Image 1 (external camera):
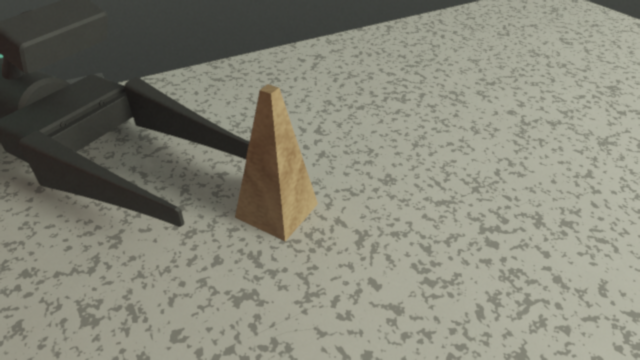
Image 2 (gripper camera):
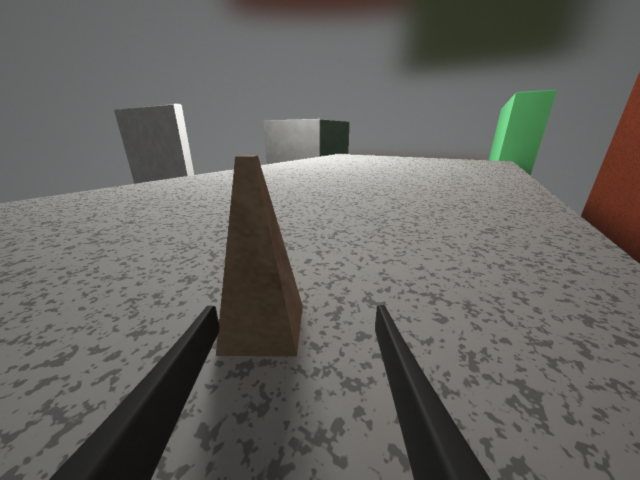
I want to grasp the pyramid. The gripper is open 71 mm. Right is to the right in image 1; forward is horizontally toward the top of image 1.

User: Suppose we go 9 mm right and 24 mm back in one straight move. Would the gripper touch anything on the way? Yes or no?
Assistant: Yes
